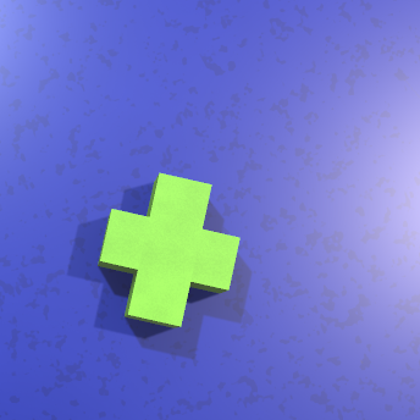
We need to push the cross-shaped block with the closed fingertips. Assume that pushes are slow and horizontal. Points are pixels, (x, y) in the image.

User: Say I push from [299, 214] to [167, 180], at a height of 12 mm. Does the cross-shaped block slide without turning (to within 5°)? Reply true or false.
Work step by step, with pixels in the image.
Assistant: In the image, it goes mostly left.
The center of mass is at [167, 252].
The push's line passes above the center of mass.
Pushing left, above the center of mass, turns it counterclockwise.
Answer: false
